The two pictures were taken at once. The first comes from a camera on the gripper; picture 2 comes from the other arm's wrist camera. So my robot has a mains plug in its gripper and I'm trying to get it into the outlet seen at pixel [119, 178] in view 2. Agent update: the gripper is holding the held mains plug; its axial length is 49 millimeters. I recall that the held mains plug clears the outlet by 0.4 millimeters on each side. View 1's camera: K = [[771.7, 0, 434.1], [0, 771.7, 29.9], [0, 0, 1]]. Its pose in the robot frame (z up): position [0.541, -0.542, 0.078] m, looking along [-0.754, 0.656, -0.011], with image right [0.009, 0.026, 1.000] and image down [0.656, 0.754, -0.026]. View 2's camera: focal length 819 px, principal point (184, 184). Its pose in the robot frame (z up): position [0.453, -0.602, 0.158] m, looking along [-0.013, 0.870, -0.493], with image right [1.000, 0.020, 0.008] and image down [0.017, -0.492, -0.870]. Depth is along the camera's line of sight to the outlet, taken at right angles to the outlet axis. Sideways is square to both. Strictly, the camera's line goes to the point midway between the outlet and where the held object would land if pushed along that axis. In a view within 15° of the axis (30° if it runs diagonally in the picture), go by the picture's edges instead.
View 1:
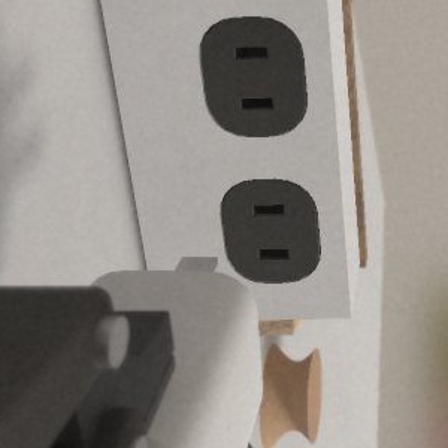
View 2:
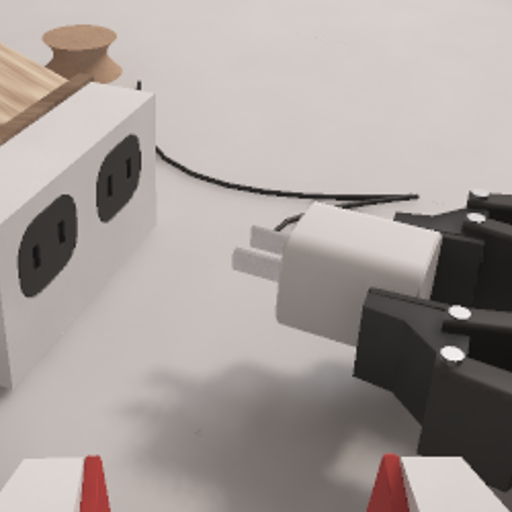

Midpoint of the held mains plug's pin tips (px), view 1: (203, 289)
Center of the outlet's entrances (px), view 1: (270, 232)
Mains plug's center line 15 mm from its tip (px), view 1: (176, 345)
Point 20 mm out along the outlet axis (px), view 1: (252, 283)
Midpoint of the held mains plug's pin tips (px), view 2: (242, 246)
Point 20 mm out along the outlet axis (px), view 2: (178, 191)
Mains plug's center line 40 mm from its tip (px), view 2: (387, 286)
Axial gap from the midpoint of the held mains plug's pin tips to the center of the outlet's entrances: 47.5 mm
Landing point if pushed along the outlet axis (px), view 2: (89, 209)
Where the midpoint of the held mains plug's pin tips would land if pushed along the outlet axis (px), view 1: (260, 163)
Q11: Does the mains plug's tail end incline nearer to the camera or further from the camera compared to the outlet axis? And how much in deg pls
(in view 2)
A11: Nearer, 2.0°
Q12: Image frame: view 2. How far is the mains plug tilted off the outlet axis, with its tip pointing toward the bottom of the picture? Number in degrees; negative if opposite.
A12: -1.7
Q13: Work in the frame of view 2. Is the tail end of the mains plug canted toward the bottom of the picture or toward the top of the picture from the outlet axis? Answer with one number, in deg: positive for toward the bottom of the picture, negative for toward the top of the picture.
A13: 1.7
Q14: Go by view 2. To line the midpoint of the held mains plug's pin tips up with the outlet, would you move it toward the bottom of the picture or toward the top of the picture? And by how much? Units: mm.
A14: Up, 11.3 mm
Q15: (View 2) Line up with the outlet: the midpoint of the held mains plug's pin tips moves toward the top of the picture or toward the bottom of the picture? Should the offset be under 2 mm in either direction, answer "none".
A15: Up
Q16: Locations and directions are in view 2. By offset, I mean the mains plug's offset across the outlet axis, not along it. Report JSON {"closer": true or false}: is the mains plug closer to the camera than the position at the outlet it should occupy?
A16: {"closer": true}
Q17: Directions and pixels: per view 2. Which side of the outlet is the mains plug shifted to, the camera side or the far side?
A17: The camera side, 15.7 mm.
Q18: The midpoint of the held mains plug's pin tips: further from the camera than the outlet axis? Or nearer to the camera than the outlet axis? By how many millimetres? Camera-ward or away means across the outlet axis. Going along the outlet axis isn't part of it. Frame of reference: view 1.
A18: Nearer, 17.3 mm
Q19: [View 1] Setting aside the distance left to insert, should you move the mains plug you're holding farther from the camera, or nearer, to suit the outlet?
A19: Farther
